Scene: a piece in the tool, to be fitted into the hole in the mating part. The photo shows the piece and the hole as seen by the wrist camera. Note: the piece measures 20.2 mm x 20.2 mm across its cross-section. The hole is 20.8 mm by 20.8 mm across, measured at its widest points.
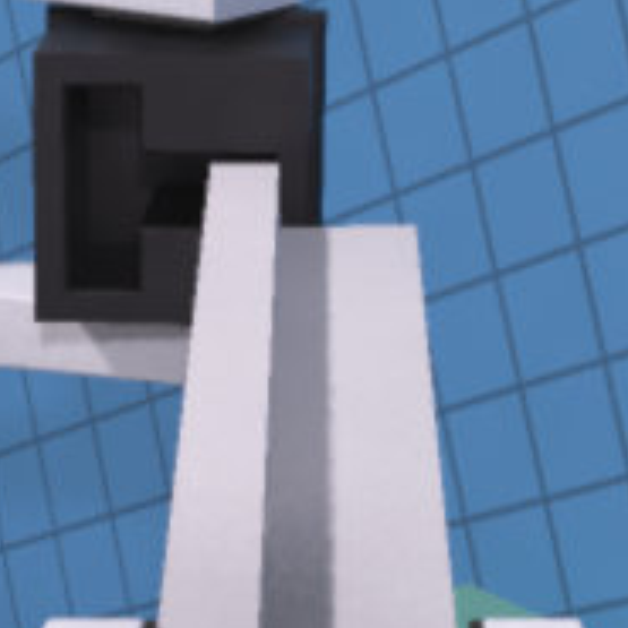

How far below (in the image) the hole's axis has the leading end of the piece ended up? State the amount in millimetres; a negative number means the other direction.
6.4

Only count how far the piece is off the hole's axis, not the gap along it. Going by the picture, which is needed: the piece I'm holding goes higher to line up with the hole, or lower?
higher

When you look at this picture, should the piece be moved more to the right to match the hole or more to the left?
left

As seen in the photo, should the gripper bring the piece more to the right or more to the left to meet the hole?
It should bring it more to the left.

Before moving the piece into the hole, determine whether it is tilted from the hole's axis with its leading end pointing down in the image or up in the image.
up
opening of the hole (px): (169, 191)
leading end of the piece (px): (314, 259)
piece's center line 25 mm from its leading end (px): (314, 357)
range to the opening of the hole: 26.2 cm
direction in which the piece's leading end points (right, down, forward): [-0.02, -0.41, 0.91]
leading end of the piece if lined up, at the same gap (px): (168, 197)
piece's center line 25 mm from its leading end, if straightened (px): (311, 318)
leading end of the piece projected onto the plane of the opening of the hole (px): (315, 254)
